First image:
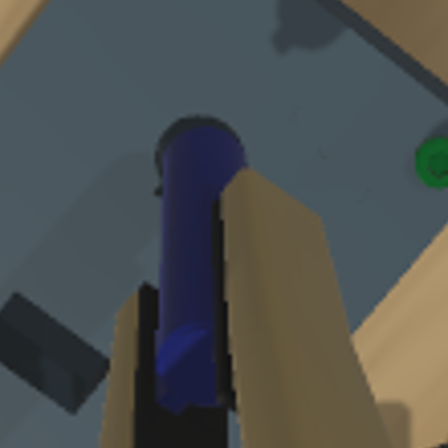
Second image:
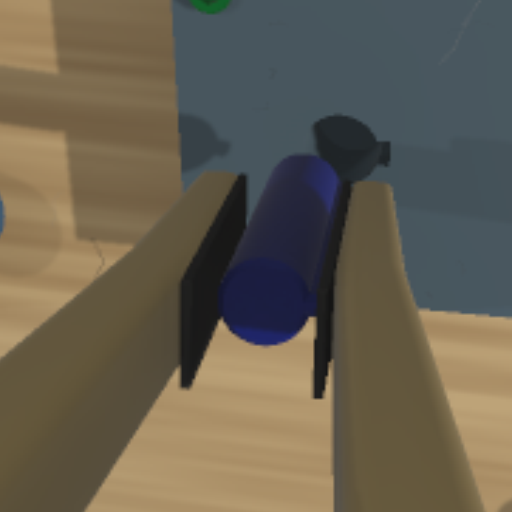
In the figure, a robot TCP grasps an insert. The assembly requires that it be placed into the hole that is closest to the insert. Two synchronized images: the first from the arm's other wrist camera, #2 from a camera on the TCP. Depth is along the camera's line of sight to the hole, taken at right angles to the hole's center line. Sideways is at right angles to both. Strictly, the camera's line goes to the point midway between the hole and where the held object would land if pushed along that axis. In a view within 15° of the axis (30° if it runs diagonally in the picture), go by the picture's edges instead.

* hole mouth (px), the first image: (200, 159)
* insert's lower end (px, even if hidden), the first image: (205, 162)
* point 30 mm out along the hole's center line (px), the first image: (171, 236)
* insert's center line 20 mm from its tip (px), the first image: (206, 251)
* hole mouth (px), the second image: (341, 150)
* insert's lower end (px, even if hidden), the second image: (304, 186)
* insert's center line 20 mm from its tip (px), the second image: (287, 235)
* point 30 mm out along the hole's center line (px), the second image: (298, 261)
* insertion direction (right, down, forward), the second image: [0.16, -0.47, 0.87]
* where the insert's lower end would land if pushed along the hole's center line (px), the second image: (319, 150)
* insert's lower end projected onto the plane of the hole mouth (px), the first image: (214, 138)
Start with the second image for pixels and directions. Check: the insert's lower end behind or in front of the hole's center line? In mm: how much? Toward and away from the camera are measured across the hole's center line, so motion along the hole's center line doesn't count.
1.3 mm behind
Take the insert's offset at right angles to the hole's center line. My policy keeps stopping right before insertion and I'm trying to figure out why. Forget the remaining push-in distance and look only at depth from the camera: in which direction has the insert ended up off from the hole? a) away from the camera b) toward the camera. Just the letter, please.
a
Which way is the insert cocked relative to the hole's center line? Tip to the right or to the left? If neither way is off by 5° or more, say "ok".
ok
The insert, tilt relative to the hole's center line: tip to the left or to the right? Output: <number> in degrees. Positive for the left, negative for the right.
1
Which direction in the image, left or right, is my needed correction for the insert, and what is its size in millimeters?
Right, 2.7 mm
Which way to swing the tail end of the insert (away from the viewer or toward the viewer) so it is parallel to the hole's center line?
away
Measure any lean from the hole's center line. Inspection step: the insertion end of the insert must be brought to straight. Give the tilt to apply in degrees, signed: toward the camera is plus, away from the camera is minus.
12°
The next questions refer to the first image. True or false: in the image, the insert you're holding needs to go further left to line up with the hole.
True
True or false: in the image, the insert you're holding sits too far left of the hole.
False
